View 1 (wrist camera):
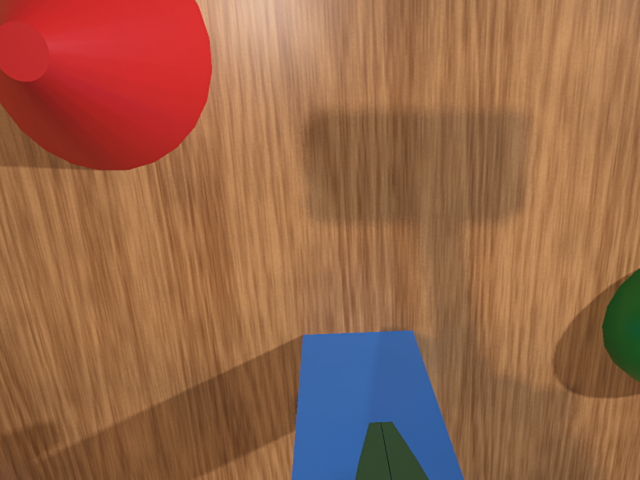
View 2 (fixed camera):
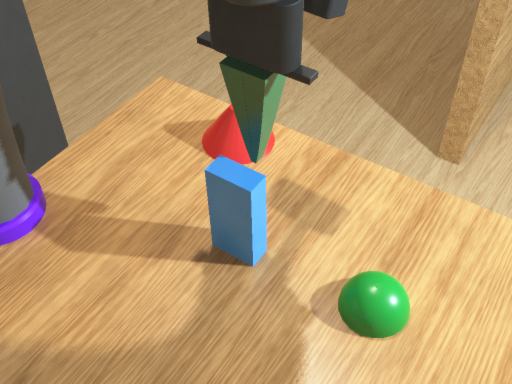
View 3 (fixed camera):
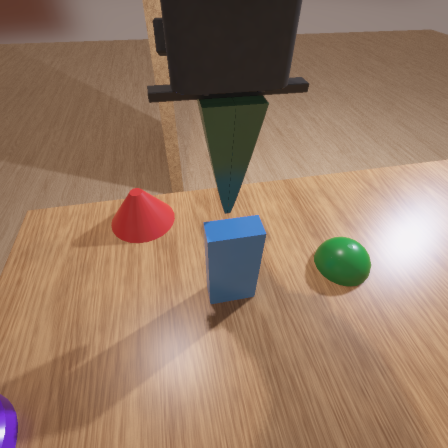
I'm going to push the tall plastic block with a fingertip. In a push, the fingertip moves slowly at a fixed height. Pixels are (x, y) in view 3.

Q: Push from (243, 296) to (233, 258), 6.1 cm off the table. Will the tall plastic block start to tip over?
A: Yes.
